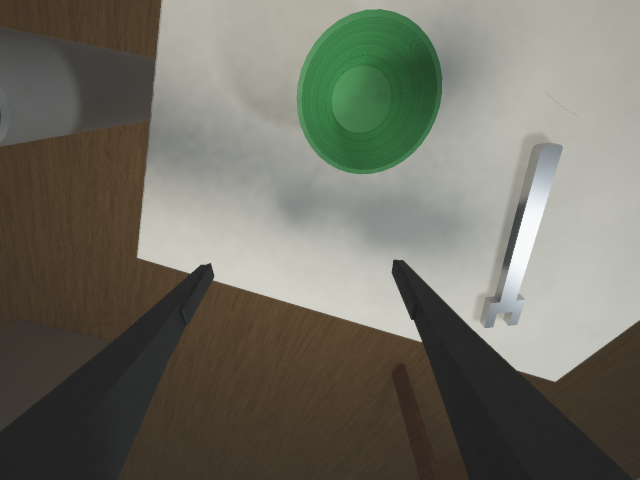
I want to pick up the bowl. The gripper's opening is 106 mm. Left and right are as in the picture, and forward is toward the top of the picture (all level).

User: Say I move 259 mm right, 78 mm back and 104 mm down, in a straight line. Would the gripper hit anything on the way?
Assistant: No.

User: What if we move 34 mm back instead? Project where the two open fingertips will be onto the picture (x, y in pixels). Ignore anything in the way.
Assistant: (223, 312) and (385, 308)

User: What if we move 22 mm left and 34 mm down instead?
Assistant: (198, 241) and (349, 238)
